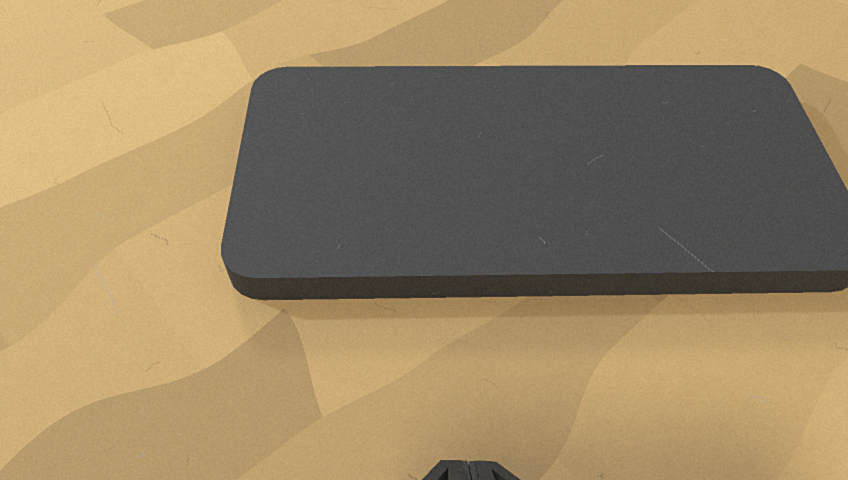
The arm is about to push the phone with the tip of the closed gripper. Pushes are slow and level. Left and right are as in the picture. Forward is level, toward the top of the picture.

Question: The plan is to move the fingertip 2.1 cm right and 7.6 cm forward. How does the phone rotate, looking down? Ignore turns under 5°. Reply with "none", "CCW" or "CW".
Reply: none

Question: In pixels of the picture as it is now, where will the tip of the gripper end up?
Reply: [534, 189]

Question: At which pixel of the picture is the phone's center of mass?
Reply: [534, 168]

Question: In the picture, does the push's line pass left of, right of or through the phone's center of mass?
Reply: Through it
